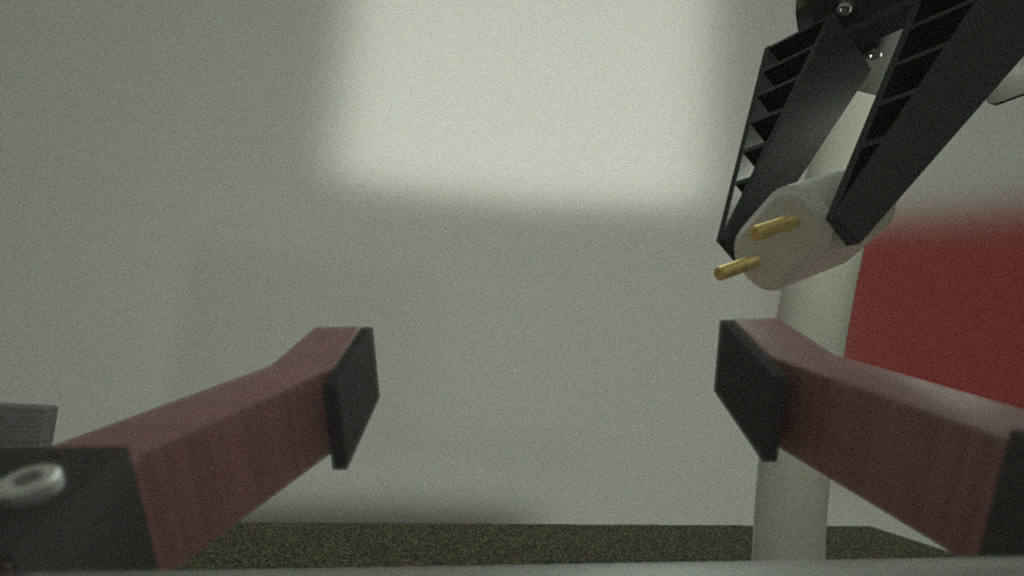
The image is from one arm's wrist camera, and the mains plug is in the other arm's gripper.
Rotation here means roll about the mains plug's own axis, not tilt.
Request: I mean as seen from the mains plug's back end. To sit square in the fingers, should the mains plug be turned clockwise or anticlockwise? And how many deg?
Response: 31° anticlockwise
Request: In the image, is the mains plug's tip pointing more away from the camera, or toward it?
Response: toward
